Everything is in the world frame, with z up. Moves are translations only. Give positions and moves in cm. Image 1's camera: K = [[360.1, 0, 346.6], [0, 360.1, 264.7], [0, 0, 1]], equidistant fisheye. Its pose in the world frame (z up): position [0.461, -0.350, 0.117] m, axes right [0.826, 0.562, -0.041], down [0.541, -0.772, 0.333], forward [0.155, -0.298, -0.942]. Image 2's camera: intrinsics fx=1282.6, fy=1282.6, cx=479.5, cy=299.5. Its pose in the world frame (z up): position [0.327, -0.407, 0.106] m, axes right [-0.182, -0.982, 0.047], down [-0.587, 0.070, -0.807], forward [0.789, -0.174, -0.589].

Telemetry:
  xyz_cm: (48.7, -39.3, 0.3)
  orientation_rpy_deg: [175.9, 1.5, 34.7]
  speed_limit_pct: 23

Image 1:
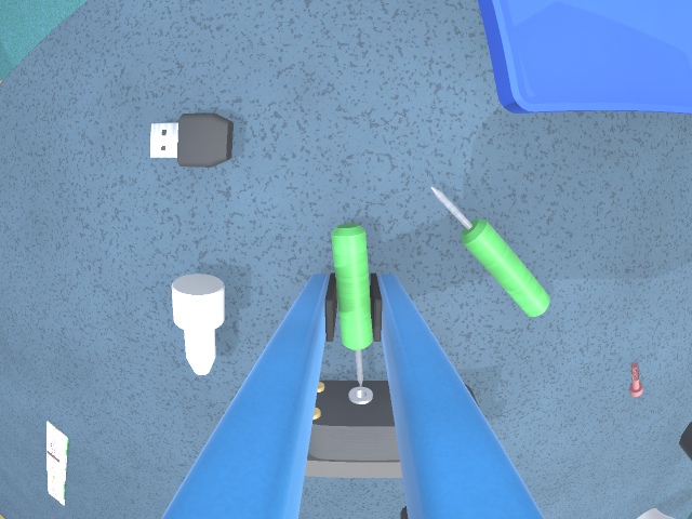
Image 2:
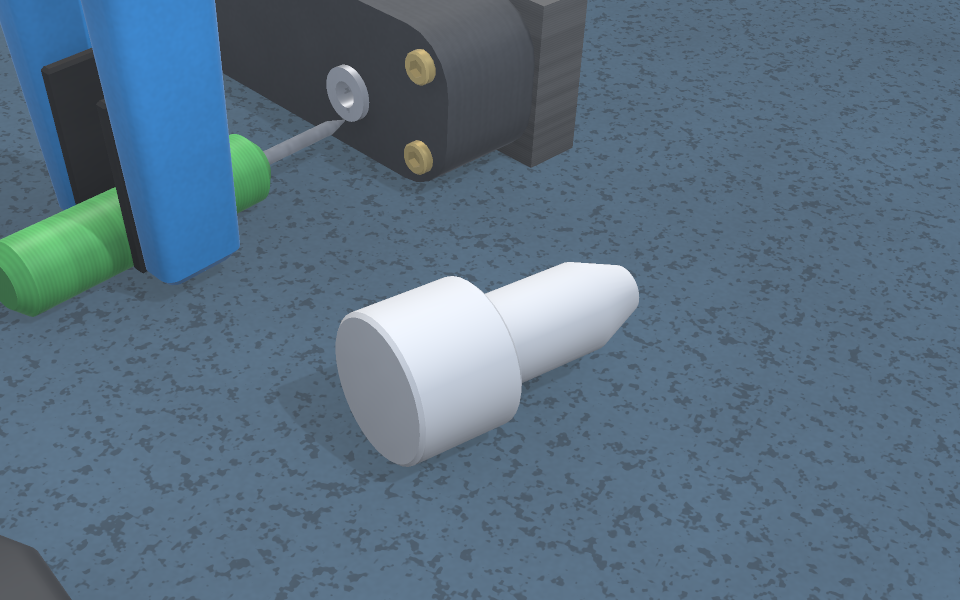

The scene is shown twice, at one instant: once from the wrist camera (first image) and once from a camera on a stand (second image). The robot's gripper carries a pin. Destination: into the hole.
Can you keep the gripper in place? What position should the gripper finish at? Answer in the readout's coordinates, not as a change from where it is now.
(48.7, -39.3, 0.3)
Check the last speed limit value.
23%
